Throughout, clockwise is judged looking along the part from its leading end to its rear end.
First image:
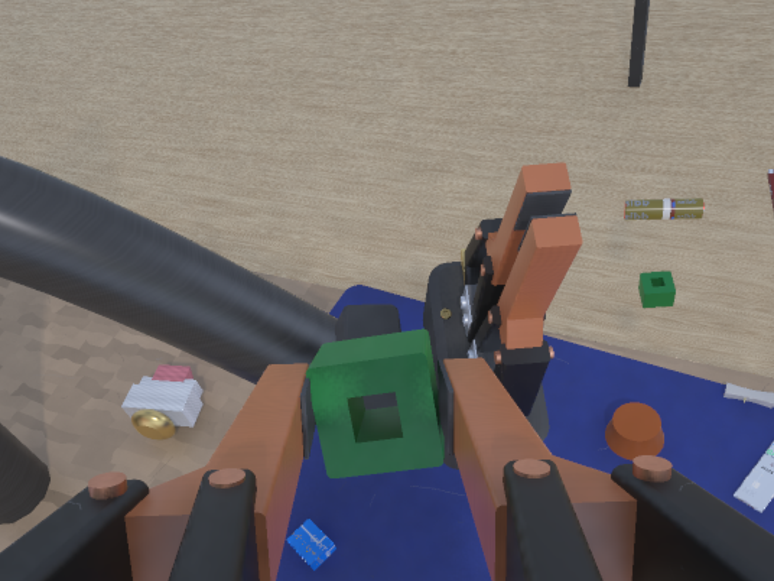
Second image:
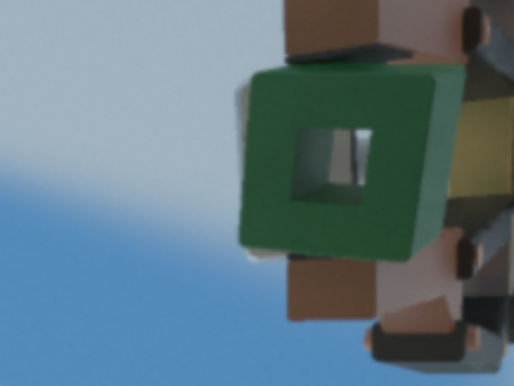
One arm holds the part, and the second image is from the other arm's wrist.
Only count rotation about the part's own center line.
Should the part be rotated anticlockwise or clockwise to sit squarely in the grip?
Anticlockwise
